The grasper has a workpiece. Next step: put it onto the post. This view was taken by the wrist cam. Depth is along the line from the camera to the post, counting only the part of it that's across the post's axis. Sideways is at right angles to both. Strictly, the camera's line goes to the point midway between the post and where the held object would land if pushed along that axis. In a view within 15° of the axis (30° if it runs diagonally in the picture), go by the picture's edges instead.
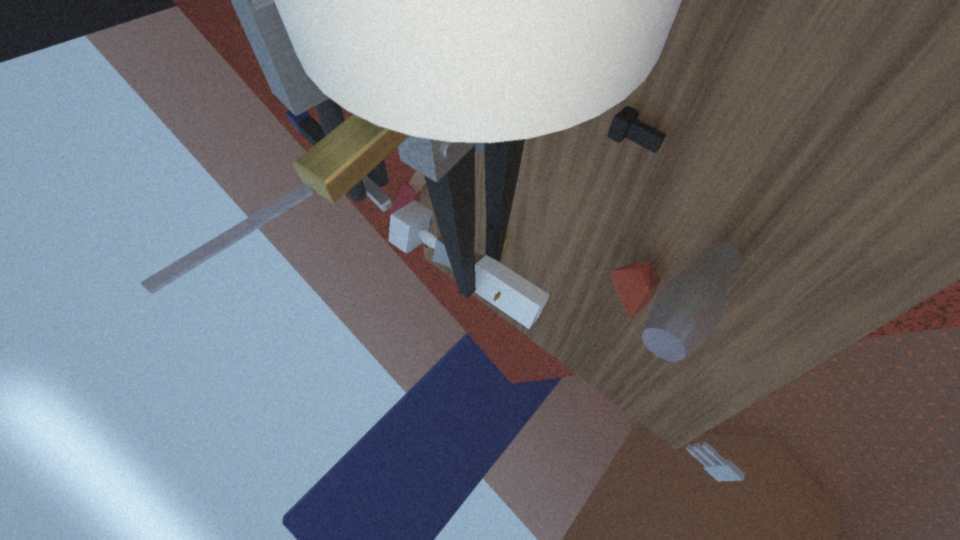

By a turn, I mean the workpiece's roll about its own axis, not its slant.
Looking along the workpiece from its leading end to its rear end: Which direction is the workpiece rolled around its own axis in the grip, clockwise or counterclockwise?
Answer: Counterclockwise

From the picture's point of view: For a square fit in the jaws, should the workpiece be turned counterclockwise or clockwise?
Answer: Counterclockwise
